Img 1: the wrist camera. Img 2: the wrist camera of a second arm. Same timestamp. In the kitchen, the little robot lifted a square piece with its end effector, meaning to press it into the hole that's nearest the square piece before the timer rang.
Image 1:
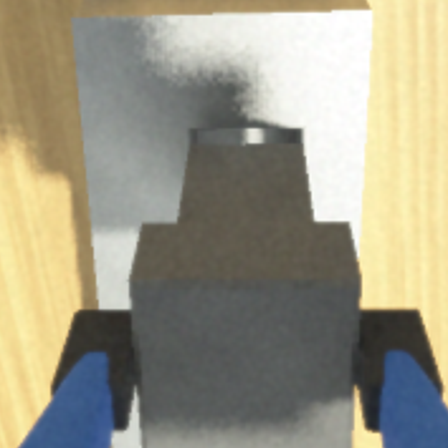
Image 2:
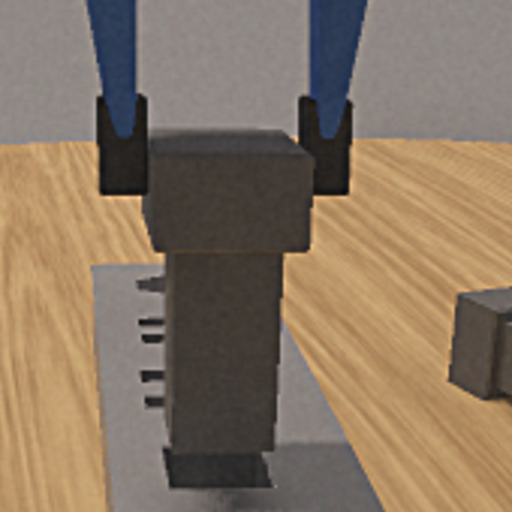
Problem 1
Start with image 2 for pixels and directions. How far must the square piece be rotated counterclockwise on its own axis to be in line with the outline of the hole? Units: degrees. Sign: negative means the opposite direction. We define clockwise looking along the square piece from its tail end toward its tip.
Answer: 0
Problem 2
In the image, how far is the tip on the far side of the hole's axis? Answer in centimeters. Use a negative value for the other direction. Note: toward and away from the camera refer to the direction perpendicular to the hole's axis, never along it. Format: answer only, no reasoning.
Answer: 0.00
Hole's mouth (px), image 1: (246, 181)
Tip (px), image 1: (246, 196)
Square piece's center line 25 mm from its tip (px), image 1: (246, 250)
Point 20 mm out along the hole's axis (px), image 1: (246, 220)
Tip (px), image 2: (217, 432)
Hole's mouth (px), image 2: (216, 465)
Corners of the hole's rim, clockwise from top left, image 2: (162, 445), (258, 443), (273, 486), (170, 488)
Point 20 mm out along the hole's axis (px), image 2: (218, 384)
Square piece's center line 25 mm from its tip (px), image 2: (220, 327)
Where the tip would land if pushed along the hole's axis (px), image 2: (216, 465)
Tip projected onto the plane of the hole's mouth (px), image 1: (246, 181)
